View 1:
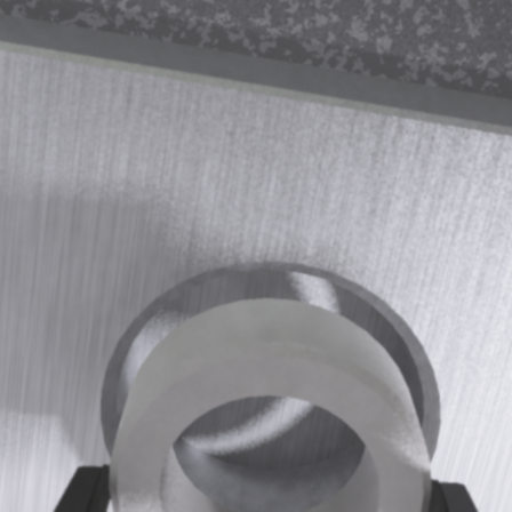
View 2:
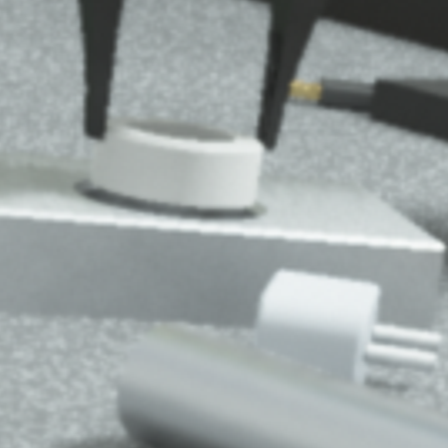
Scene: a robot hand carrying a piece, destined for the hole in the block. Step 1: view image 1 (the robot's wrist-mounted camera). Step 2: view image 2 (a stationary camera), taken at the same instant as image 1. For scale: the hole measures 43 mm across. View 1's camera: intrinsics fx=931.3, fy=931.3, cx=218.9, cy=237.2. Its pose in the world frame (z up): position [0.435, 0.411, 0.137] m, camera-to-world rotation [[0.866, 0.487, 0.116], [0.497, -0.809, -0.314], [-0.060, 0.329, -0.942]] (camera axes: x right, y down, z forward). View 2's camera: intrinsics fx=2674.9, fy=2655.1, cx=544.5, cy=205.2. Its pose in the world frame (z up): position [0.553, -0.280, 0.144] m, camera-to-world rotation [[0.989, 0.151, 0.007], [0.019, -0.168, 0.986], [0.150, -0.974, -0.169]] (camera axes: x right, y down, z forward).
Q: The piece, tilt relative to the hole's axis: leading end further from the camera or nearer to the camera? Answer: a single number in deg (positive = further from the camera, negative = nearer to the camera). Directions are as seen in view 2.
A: -1
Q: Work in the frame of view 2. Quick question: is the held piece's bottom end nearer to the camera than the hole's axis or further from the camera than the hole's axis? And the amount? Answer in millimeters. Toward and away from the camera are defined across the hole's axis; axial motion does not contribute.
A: 0.6 mm nearer
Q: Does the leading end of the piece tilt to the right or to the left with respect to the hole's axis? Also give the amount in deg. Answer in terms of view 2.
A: 1 degree left
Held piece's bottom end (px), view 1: (268, 432)
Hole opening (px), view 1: (268, 420)
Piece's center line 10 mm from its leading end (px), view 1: (268, 473)
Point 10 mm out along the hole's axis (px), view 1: (267, 460)
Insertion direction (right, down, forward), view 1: [0.06, -0.33, 0.94]
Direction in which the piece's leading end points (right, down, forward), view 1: [0.04, -0.32, 0.95]
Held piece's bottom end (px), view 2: (172, 190)
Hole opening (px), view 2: (170, 198)
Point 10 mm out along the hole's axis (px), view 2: (176, 158)
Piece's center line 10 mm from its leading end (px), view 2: (178, 149)
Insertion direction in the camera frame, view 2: [-0.15, 0.97, 0.17]
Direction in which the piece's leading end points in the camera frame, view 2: [-0.16, 0.98, 0.15]
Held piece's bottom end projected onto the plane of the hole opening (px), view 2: (171, 199)
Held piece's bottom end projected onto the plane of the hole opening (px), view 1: (268, 424)
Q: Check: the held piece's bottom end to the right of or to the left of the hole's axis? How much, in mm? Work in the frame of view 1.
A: 0.0 mm
